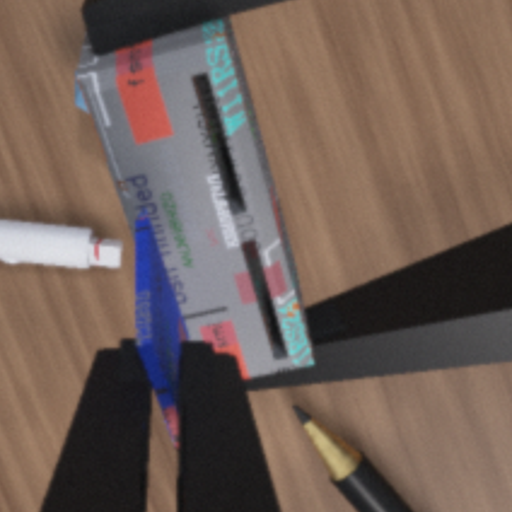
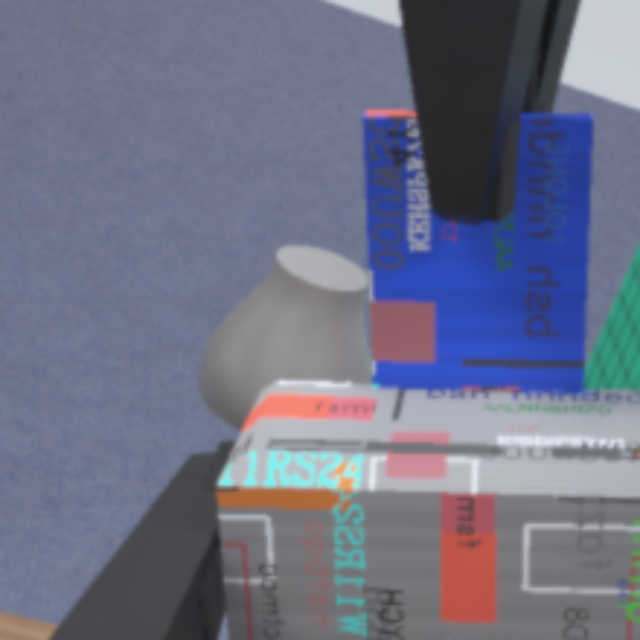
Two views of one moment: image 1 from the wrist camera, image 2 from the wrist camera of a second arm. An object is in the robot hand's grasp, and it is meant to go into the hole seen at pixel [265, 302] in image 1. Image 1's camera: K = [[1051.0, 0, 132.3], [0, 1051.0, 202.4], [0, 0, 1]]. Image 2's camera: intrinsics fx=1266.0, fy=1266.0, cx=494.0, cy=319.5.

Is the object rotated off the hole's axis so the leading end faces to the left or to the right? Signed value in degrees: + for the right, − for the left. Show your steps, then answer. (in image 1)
Leading end at (162, 278)
30 mm back along its center line: (168, 401)
If it were straight, that would be at (160, 401)
The difference has a component of 8.1 px to the right
At about 7.31 px/mm, that's 8.1 / 7.31 = 1.1 mm
Its back end leans asin(1.1 / 30) = 2° that way, so its leading end points to the left
So: -2

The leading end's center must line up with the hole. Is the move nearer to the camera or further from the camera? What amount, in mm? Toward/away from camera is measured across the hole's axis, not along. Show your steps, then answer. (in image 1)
Image 1: leading end at (162, 278), hole at (265, 302)
Image 2: leading end at (478, 387), hole at (384, 447)
Let g be the gap along the axis, d the offset away from image 1's camera, and s the offset to the right in image 1
s ≈ -16.3 mm
In image 1 it looks -5.7 mm out along the axis: 0.58 g + 0.81 d + 0.07 s = -5.7
In image 2 it looks 6.5 mm out along the axis: 0.88 g + 0.15 d - 0.44 s = 6.5
Solving: g = 0.2 mm, d = -5.8 mm
So: 5.8 mm further

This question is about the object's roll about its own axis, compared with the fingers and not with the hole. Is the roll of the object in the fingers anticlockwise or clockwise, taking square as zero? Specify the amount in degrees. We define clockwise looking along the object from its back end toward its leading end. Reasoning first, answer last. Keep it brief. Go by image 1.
Across its leading end, its midline runs from (156, 279) to (169, 276)
Square in the fingers, that would run from (156, 278) to (169, 278)
So it's rolled about 17° anticlockwise
So: 17° anticlockwise

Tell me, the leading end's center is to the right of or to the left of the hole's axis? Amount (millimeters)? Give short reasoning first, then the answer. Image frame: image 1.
Leading end at (162, 278), hole at (265, 302)
Gap along the axis ≈ 0.3 mm
Pushed straight in, it lands at (162, 277)
Its miss has a component of 100.6 px to the left
Scale that way ≈ 6.17 px/mm
Offset = 100.6 / 6.17 = 16.3 mm
So: 16.3 mm left
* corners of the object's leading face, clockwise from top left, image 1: (135, 218), (148, 215), (188, 333), (176, 336)
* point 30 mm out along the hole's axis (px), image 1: (280, 428)
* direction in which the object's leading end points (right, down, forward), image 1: [0.00, -0.50, 0.87]
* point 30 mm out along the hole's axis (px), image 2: (378, 167)
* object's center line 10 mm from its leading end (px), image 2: (478, 307)
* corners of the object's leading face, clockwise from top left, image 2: (375, 381), (582, 384), (583, 393), (373, 389)
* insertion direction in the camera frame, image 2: [-0.01, 0.93, 0.38]
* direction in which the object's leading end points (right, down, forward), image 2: [-0.01, 0.91, 0.41]
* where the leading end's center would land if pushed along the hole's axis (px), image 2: (478, 389)
